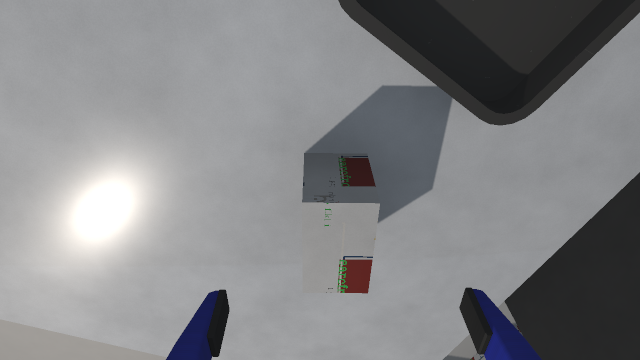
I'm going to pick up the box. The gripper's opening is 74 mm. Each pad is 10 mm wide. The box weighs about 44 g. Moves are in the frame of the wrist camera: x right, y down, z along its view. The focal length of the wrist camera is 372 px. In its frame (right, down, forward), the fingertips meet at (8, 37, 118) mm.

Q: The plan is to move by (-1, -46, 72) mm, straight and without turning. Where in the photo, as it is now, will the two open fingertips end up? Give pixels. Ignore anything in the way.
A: (260, 164) and (405, 163)

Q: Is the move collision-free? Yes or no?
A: Yes

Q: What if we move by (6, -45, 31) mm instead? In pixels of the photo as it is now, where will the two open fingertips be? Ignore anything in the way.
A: (263, 160) and (447, 160)
